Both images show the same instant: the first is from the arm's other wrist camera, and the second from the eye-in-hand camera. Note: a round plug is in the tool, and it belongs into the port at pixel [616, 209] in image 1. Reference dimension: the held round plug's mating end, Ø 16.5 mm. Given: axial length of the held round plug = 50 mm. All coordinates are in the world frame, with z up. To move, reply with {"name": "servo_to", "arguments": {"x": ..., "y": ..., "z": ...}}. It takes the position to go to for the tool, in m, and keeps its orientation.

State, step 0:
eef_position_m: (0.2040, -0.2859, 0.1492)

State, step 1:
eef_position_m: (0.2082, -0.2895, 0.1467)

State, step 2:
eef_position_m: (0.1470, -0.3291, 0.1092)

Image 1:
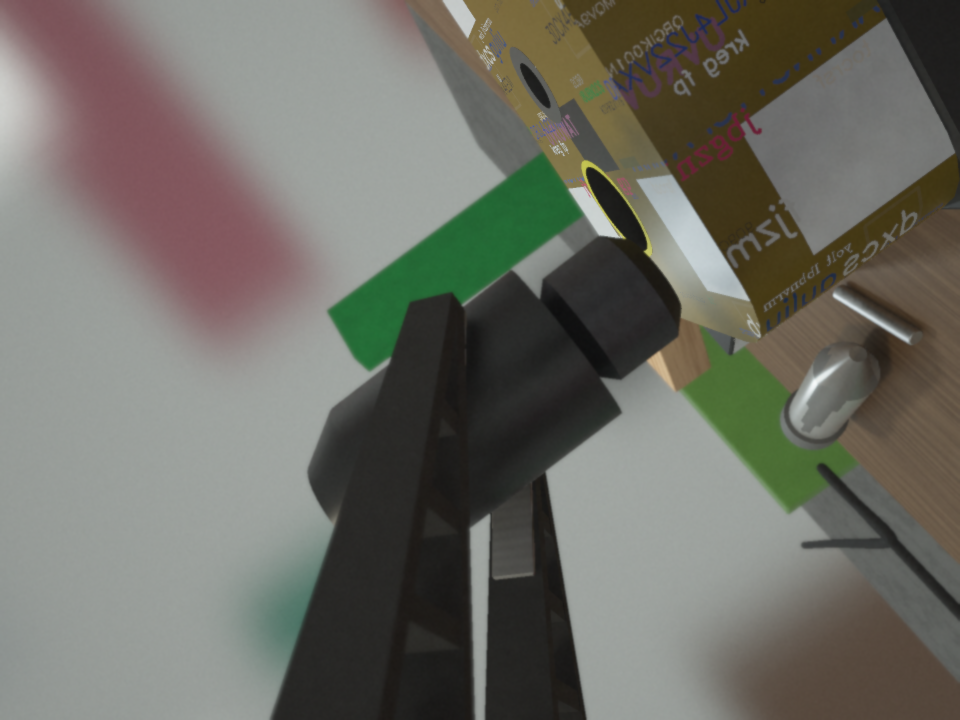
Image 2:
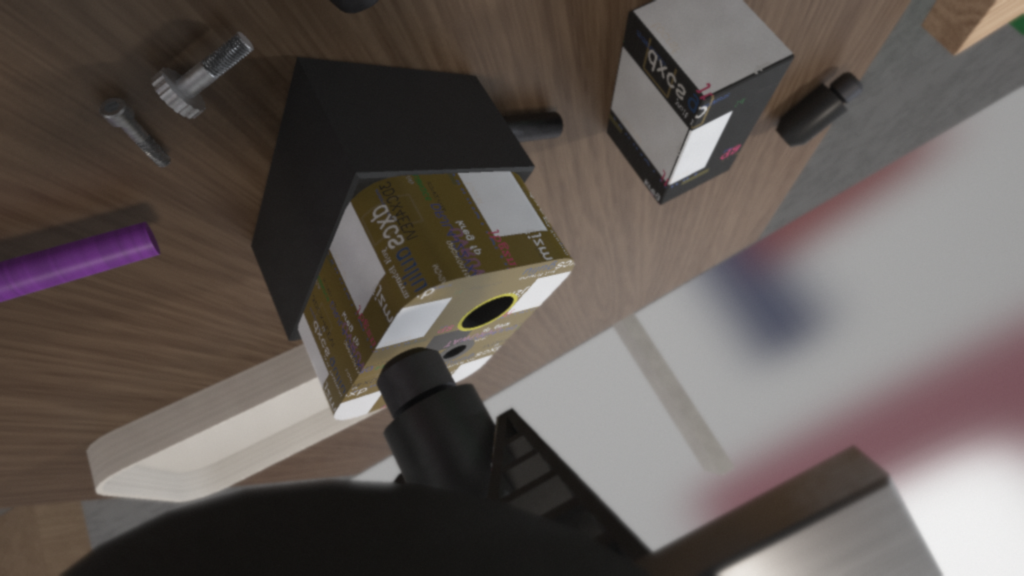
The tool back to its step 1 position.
{"name": "servo_to", "arguments": {"x": 0.2082, "y": -0.2895, "z": 0.1467}}

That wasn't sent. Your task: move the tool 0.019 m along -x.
{"name": "servo_to", "arguments": {"x": 0.1280, "y": -0.3291, "z": 0.1092}}
